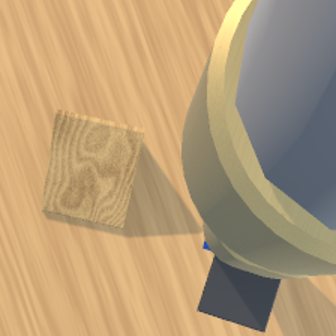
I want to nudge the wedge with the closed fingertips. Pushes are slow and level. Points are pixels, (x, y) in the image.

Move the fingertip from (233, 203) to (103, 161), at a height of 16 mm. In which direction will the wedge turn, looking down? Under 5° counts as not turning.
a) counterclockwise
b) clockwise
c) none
c
